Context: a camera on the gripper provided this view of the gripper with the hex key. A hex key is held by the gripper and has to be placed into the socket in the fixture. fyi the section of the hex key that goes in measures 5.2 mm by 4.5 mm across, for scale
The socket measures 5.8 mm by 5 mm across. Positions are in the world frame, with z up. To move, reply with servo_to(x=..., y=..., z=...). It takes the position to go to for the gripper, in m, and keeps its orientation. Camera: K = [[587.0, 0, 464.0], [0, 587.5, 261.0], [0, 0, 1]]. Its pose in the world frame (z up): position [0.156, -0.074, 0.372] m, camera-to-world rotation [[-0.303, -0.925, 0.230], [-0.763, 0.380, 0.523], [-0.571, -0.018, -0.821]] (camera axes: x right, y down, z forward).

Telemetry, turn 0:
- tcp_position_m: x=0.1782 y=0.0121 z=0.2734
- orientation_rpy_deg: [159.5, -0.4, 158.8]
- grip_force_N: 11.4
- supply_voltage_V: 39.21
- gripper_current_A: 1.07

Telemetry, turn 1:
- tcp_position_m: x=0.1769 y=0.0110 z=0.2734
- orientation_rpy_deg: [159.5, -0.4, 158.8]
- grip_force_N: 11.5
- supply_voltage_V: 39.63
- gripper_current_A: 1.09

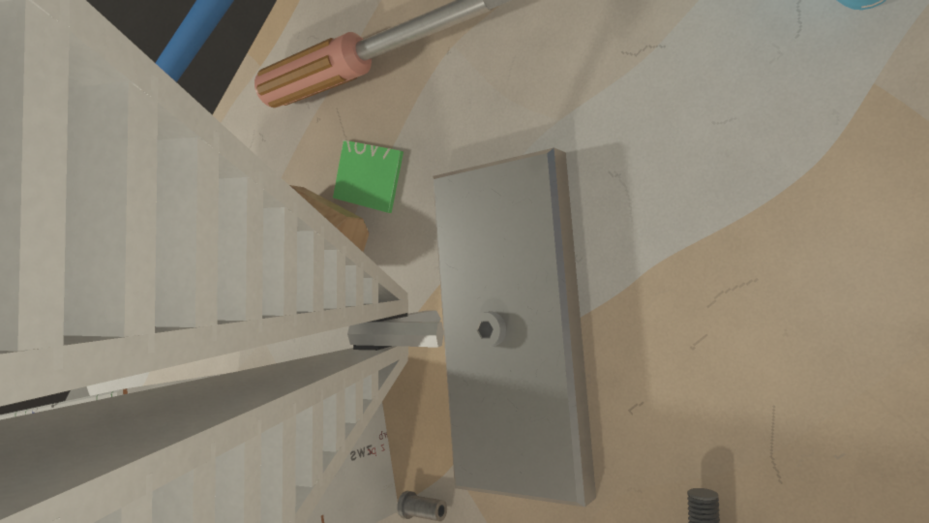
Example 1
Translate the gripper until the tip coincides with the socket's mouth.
servo_to(x=0.1731, y=0.0166, z=0.2415)
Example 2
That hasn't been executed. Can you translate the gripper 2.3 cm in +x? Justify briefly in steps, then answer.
Now at x=0.1769 y=0.0110 z=0.2734
Move by x=0.0230 y=0.0000 z=0.0000
x: 0.1769 + 0.0230 = 0.1999
y: 0.0110 + 0.0000 = 0.0110
z: 0.2734 + 0.0000 = 0.2734
So: servo_to(x=0.1999, y=0.0110, z=0.2734)
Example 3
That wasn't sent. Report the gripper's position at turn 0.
x=0.1782 y=0.0121 z=0.2734
